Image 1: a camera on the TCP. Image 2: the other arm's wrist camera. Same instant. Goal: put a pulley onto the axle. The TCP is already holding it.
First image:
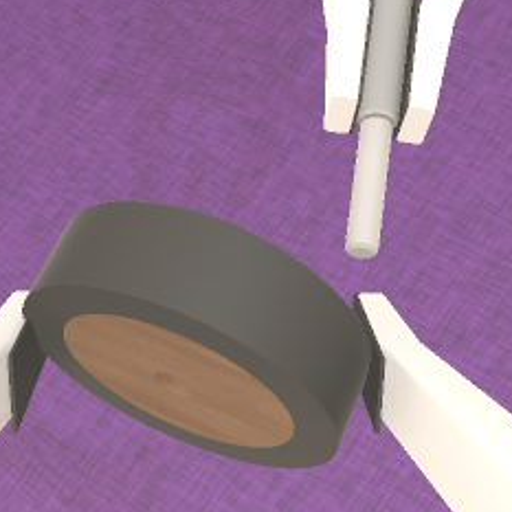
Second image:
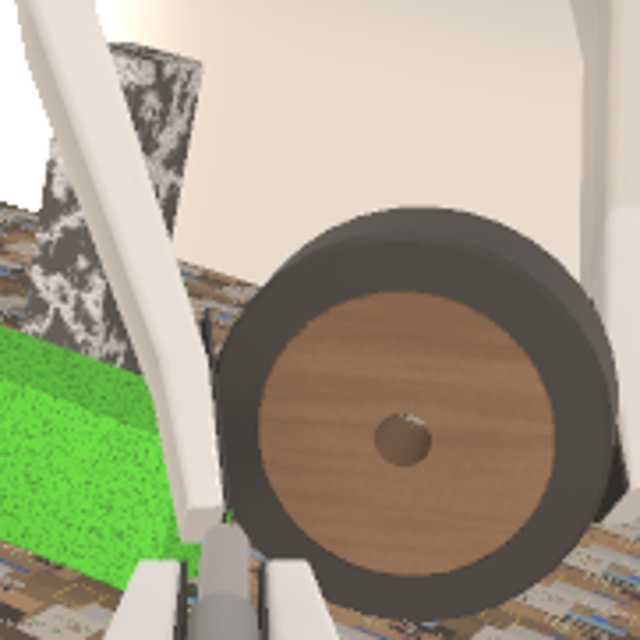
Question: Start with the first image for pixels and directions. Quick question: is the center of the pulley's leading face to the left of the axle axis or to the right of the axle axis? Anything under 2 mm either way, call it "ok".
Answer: left

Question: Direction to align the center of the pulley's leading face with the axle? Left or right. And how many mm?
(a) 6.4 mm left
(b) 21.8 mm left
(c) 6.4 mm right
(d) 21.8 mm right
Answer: d

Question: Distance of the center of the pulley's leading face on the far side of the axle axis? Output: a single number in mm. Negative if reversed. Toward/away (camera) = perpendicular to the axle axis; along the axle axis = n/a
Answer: -9.1

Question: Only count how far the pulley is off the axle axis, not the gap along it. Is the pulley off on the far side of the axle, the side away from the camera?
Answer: No

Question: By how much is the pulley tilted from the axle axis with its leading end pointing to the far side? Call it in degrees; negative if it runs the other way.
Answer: 6

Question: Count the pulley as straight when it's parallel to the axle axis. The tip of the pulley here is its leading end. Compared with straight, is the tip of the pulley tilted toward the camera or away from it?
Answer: The tip is tilted 6° away from the camera.

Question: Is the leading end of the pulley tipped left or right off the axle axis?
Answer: right

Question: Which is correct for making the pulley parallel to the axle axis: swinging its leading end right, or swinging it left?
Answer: left
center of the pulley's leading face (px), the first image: (216, 302)
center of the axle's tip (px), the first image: (361, 253)
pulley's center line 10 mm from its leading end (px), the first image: (190, 357)
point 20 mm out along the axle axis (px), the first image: (347, 366)
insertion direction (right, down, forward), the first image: [0.16, -0.93, 0.32]
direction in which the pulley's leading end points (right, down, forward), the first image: [0.40, -0.83, 0.38]
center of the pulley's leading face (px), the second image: (402, 440)
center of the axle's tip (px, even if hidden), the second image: (225, 544)
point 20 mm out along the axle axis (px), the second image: (226, 495)
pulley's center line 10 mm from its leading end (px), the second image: (415, 414)
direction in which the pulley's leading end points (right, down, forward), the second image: [-0.25, 0.44, -0.86]
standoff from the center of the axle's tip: 15.9 mm
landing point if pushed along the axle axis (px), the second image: (416, 475)
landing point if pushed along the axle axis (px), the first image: (231, 211)
